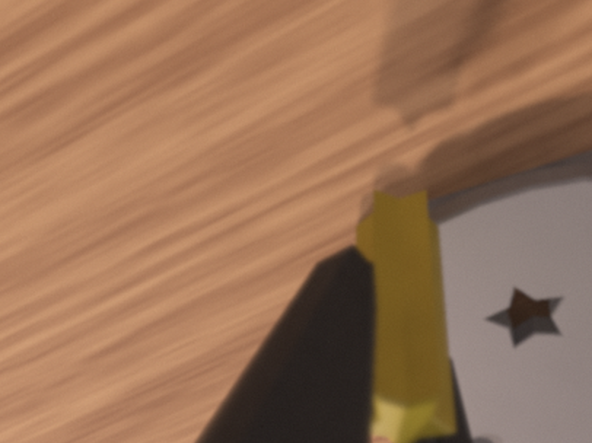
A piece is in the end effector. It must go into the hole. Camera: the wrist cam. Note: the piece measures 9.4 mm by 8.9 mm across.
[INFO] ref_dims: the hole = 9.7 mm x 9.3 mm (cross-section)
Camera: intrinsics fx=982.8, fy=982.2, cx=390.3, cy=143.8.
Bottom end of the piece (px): (398, 213)
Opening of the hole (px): (528, 317)
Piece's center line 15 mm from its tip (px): (401, 315)
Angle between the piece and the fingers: 6°
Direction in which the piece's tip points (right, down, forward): [-0.02, -0.62, 0.78]
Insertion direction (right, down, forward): [0.02, -0.54, 0.84]
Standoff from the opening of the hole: 2.0 mm
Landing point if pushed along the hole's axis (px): (398, 203)
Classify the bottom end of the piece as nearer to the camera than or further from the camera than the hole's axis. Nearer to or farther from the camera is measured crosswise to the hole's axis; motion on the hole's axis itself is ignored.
Nearer
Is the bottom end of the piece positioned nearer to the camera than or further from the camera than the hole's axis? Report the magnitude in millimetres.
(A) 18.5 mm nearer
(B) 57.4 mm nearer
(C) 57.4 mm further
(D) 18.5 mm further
A
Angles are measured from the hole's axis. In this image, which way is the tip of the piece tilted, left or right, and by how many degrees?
Left, 2 degrees
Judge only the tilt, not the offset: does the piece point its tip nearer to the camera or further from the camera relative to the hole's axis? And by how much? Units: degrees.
Nearer, 6°
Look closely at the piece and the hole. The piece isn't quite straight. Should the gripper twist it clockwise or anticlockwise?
clockwise
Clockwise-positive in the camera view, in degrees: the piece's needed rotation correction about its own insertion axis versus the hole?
12°
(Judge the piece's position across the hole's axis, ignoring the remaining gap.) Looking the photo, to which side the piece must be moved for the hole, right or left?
Right
